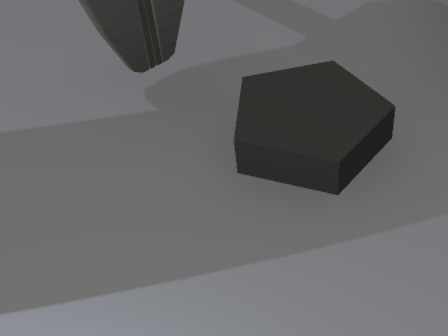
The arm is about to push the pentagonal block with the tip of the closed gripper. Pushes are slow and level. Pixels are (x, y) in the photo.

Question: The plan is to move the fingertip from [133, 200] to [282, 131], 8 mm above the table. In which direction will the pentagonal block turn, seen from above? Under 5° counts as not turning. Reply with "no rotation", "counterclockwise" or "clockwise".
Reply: no rotation
